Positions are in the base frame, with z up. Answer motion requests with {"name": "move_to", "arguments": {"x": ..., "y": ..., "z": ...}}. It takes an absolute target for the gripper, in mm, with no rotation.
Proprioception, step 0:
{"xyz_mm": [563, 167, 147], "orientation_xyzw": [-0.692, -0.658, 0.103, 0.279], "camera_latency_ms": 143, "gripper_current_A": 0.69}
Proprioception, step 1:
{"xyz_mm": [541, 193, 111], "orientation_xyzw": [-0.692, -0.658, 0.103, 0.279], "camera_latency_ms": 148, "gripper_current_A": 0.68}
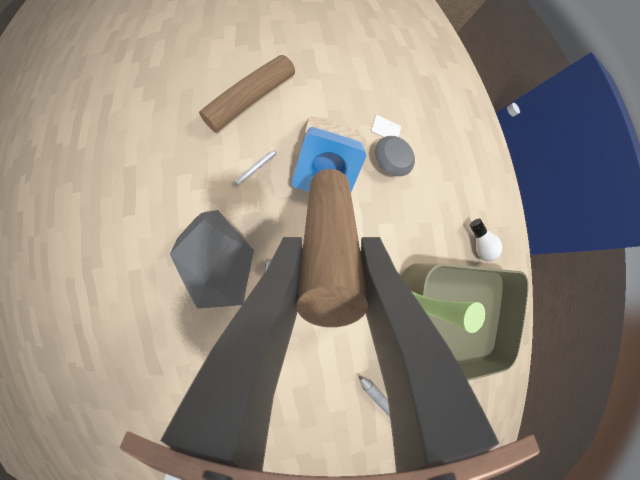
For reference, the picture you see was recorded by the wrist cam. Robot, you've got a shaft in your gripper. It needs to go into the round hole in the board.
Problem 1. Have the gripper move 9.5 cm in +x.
{"name": "move_to", "arguments": {"x": 636, "y": 193, "z": 111}}
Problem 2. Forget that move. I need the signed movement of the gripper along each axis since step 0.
[-22, 26, -36]
